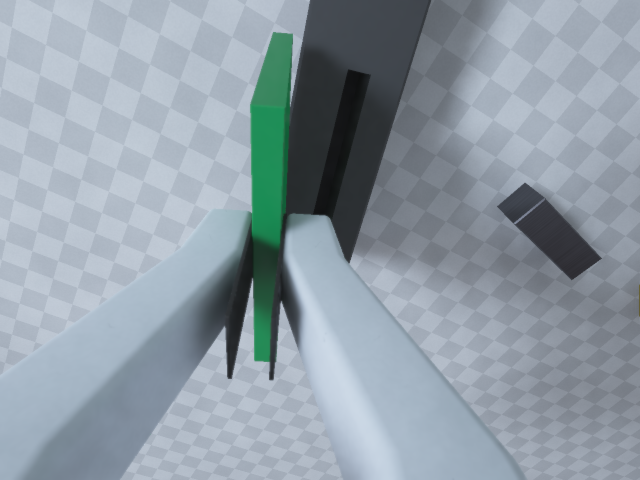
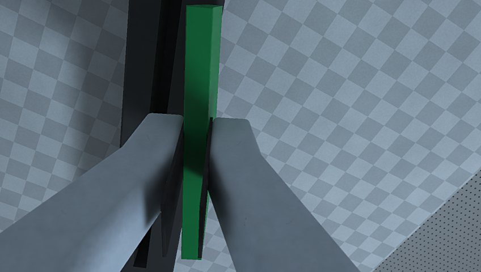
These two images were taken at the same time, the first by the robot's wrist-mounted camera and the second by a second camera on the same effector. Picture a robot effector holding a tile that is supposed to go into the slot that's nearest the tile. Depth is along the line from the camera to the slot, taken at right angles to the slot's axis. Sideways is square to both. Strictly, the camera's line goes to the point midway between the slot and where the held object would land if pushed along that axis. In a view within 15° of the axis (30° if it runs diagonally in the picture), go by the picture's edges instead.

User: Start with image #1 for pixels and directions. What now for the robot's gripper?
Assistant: Tilt the tile's tail end 7° toward the viewer, pivoting on its leading end. Twist it 8° clockwise, as seen from its tail end. Shift the tile 18.5 mm to the right and 11.8 mm away from the viewer. Then push it straight in.
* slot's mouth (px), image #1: [334, 170]
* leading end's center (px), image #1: [279, 142]
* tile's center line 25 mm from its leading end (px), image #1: [275, 179]
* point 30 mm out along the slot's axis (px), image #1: [340, 205]
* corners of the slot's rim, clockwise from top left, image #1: [348, 69], [370, 74], [323, 251], [304, 248]
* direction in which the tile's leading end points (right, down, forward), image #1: [-0.03, -0.60, 0.80]
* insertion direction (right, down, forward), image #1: [-0.03, -0.49, 0.87]
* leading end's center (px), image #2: [210, 90]
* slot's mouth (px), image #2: [164, 57]
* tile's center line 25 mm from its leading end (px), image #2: [206, 108]
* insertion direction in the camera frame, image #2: [-0.03, -0.49, 0.87]
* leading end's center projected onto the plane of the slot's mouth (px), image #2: [211, 85]
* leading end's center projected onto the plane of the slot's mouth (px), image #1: [281, 137]
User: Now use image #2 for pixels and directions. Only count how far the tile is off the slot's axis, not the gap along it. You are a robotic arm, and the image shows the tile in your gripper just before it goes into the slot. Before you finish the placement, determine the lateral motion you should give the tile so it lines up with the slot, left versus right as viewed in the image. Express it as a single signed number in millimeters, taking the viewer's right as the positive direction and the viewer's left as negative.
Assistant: -21.5 mm
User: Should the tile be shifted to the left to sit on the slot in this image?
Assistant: Yes
